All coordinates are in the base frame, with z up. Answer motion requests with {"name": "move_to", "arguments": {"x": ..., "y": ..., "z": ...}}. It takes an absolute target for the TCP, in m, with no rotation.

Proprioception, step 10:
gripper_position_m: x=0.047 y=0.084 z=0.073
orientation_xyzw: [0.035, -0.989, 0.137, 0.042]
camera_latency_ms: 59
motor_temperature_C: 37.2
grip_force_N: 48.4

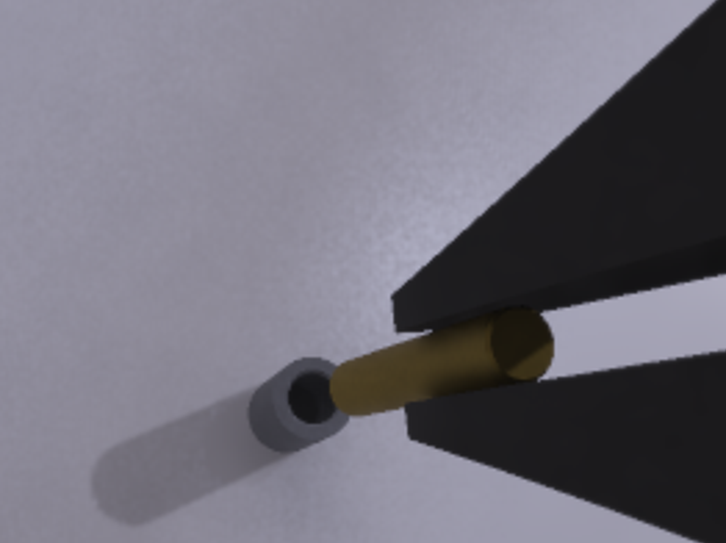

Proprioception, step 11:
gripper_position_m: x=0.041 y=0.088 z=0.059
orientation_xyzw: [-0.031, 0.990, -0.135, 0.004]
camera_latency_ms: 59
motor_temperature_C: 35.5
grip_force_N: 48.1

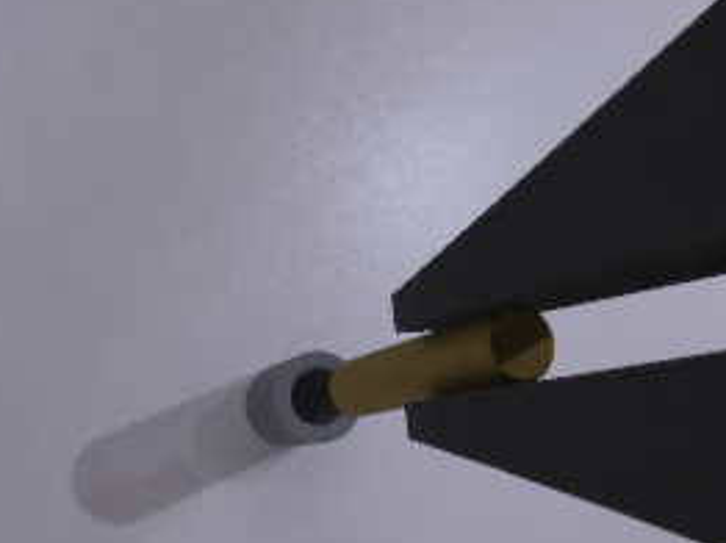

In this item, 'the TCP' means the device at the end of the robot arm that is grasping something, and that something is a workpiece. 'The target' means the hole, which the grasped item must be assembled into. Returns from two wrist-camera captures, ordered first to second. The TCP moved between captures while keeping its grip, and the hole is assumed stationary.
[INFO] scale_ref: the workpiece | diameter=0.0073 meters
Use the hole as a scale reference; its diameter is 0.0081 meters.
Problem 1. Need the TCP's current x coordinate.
0.041
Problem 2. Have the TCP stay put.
{"name": "move_to", "arguments": {"x": 0.041, "y": 0.088, "z": 0.059}}
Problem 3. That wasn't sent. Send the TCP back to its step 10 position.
{"name": "move_to", "arguments": {"x": 0.047, "y": 0.084, "z": 0.073}}
